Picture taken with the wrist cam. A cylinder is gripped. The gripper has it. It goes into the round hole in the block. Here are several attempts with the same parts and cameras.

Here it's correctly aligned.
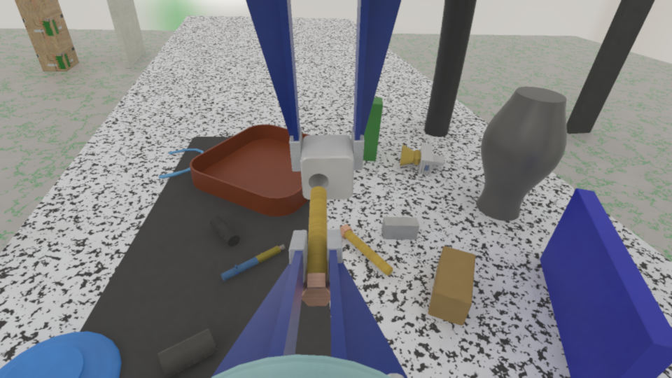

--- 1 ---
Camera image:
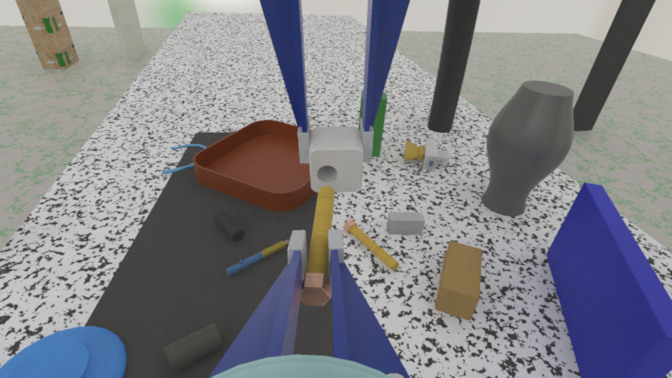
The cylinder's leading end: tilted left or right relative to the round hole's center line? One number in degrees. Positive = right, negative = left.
+5
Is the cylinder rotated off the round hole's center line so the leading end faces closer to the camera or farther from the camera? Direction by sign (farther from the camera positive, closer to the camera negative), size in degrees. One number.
0
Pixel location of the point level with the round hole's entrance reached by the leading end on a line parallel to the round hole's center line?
[326, 181]

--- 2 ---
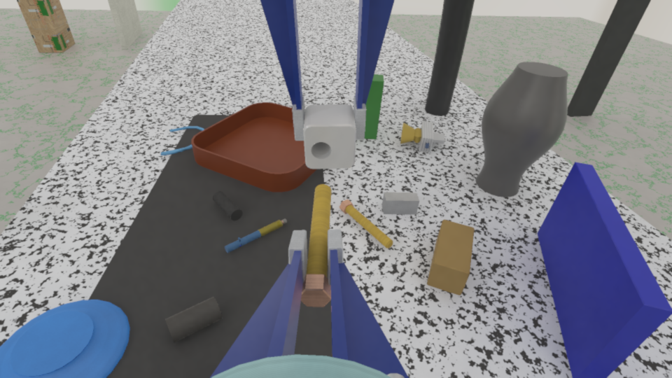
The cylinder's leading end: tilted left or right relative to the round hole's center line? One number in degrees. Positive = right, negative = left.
+3
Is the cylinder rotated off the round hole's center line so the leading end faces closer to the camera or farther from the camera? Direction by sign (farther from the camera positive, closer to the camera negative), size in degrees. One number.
0
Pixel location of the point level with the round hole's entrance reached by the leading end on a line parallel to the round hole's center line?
[323, 164]

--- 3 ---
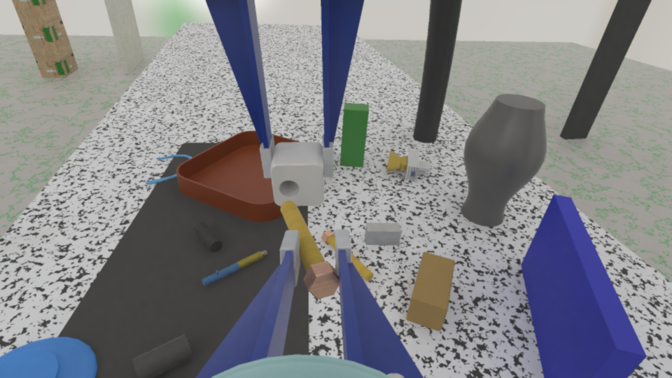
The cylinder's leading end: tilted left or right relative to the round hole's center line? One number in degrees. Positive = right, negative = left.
-15
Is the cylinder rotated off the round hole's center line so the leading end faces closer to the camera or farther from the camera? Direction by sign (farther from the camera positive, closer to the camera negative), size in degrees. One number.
+14
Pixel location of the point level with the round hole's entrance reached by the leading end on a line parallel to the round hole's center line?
[289, 193]

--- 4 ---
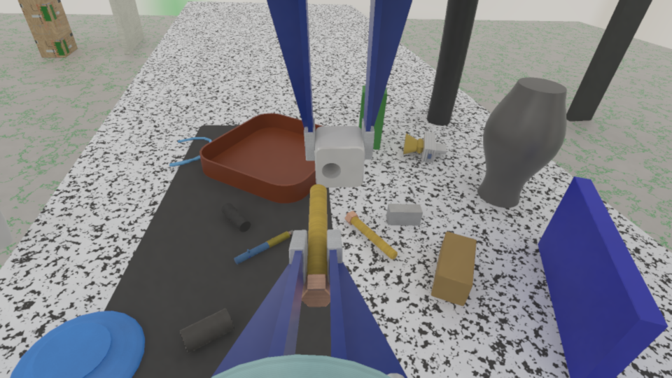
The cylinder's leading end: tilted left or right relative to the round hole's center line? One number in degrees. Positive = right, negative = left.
0
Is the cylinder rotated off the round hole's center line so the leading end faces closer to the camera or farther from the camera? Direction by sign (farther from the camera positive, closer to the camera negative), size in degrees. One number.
0
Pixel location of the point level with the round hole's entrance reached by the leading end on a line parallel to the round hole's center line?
[318, 164]

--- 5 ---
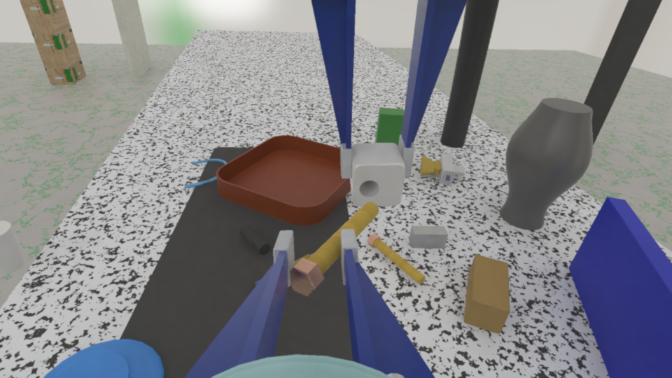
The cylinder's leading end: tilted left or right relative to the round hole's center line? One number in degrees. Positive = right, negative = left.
+29
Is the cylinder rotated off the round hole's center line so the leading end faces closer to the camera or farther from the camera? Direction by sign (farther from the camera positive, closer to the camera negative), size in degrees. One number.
+15
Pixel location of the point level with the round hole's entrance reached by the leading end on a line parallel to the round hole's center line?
[369, 191]

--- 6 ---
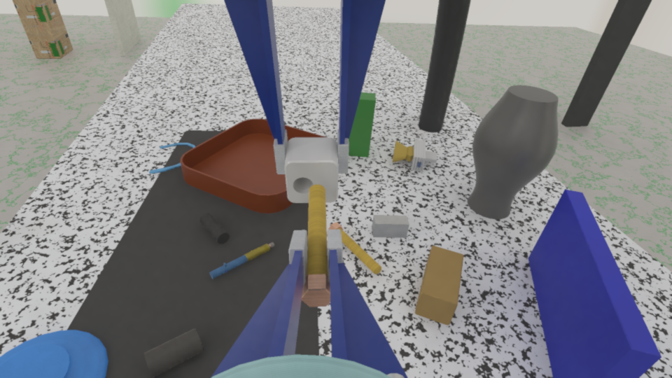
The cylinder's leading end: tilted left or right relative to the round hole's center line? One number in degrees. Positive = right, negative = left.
-1
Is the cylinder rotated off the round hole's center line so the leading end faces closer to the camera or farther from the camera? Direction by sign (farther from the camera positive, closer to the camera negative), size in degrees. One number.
0
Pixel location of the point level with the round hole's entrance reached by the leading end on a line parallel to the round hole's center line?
[317, 181]

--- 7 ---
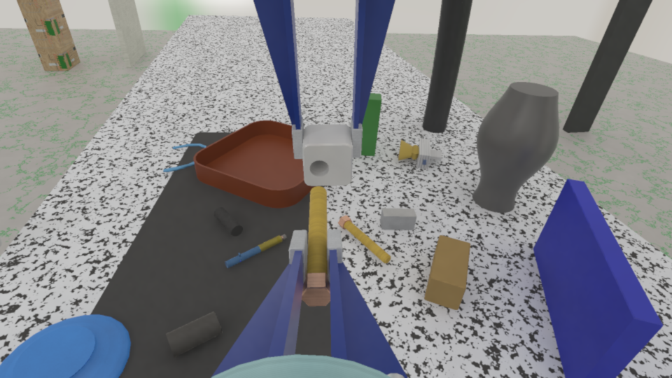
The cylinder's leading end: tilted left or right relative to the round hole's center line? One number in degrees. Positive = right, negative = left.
0
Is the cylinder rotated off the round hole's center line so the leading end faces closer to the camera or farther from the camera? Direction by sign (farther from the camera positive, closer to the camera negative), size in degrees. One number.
0
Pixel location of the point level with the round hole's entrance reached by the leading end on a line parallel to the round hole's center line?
[319, 168]
